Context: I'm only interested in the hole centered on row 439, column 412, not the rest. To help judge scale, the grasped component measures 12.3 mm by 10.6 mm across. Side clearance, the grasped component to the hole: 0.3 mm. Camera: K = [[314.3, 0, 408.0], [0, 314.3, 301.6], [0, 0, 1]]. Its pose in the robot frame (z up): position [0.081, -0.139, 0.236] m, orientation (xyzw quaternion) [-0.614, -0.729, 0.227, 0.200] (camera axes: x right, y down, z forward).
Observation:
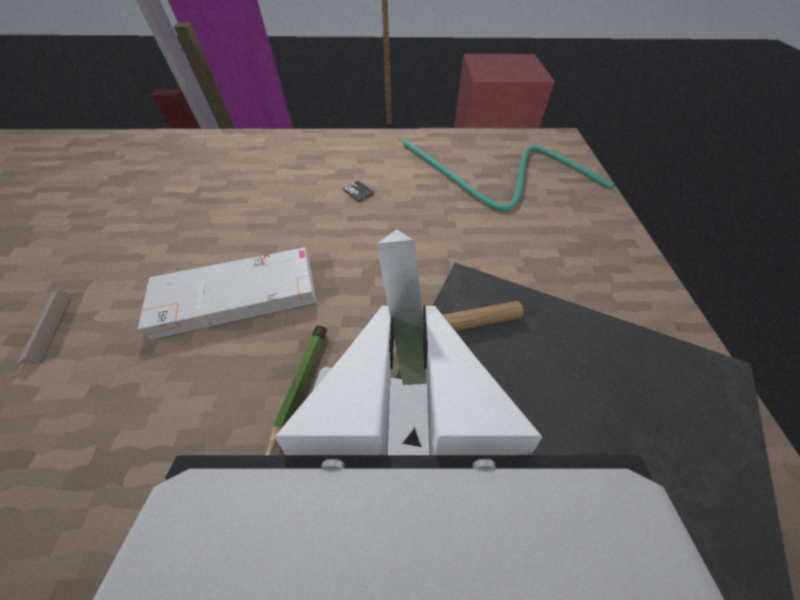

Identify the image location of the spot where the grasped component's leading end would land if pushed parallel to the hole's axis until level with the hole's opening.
(412, 419)
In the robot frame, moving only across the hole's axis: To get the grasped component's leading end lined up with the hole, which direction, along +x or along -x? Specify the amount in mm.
11 mm +x
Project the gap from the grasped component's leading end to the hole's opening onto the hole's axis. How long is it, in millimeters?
Can't tell exactly when looking along the axis: about 63 to 85 mm. A side view would help.
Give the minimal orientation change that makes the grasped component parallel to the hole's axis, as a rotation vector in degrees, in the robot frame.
[-10, 18, 0]
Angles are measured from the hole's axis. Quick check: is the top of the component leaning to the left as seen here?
Yes.
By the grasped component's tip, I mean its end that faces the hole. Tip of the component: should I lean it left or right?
Left.
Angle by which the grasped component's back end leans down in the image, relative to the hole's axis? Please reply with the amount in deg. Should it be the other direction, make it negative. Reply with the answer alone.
-19.0
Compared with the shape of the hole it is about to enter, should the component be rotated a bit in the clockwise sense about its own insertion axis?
Yes
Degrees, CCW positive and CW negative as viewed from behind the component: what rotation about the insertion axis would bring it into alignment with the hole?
-9.6°
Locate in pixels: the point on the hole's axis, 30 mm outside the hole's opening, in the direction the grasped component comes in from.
(414, 426)
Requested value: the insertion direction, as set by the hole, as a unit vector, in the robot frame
[0.00, 0.00, -1.00]
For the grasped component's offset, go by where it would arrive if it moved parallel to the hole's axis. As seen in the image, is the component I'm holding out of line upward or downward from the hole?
upward
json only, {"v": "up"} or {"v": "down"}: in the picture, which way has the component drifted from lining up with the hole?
{"v": "up"}
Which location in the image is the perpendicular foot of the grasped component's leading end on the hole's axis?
(416, 404)
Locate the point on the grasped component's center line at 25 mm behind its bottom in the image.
(410, 338)
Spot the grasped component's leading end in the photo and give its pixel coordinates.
(416, 378)
